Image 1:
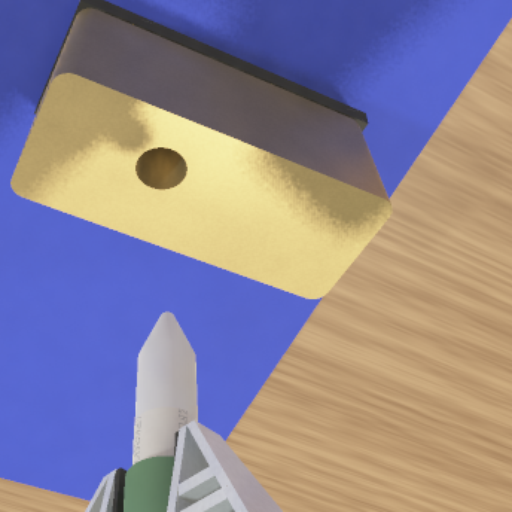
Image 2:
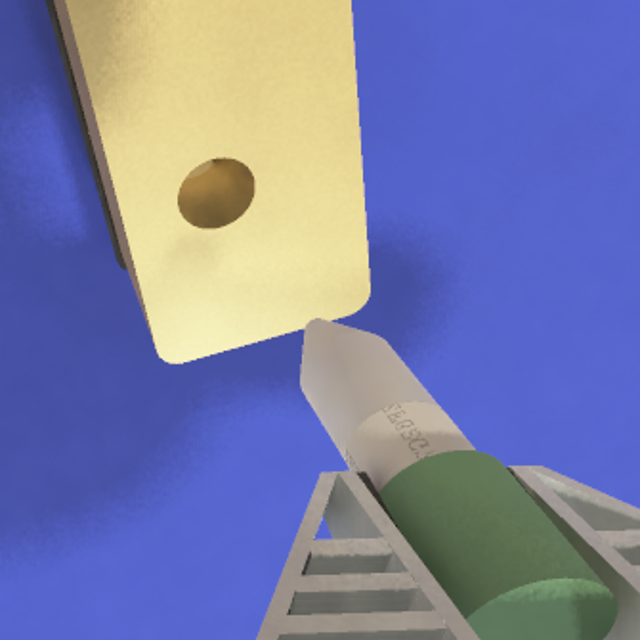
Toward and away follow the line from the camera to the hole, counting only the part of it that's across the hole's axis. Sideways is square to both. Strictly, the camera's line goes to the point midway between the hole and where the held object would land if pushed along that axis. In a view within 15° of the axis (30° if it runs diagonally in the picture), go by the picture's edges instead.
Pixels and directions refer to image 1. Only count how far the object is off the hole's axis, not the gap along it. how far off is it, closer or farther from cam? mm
farther, 2.1 mm
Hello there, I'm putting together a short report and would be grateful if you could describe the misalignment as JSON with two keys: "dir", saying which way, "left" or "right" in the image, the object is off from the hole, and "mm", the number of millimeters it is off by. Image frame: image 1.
{"dir": "right", "mm": 2.8}
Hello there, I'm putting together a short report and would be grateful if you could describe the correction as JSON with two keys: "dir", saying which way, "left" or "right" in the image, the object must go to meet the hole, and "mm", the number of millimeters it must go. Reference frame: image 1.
{"dir": "left", "mm": 2.8}
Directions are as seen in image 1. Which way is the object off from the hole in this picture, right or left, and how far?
Right, 2.8 mm
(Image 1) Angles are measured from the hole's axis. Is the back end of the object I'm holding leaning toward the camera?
No.
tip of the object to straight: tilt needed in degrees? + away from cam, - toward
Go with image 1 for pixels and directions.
+2°
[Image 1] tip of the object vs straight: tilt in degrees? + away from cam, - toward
-2°
